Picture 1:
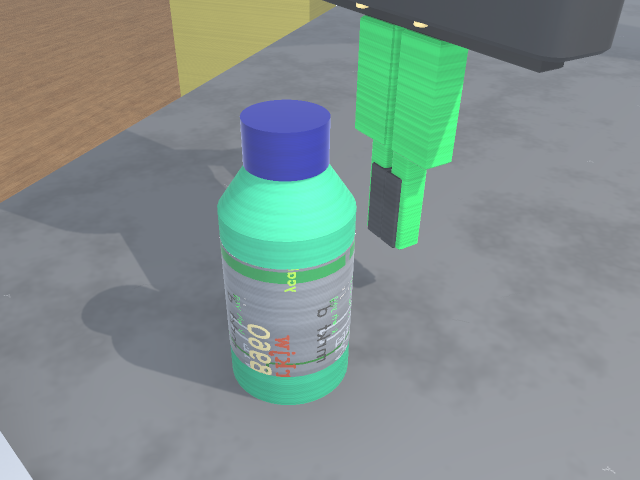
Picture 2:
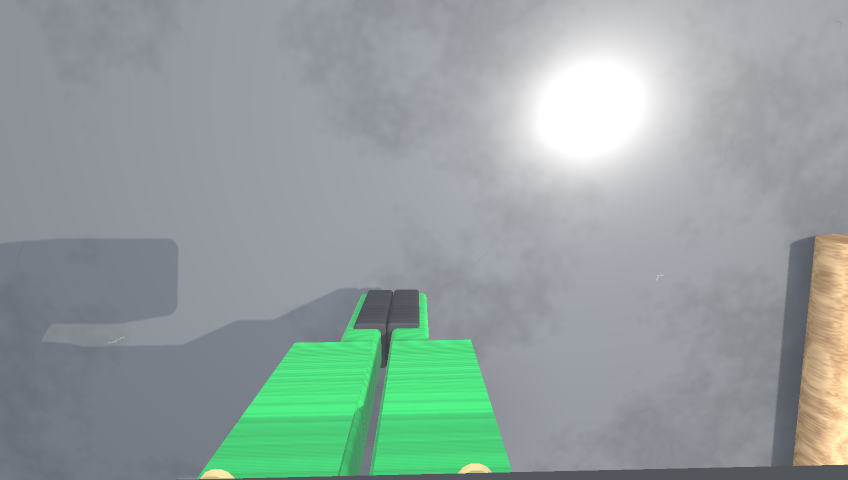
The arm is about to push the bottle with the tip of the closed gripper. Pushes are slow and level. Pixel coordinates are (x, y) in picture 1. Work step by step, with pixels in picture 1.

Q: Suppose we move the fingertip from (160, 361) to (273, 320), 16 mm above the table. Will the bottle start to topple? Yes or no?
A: Center of mass: (288, 270)
The push is 16 mm up, and the edge of the base is 23 mm past the center of mass.
Tipping takes table friction over about 1.4, and most tables have less.
Answer: No
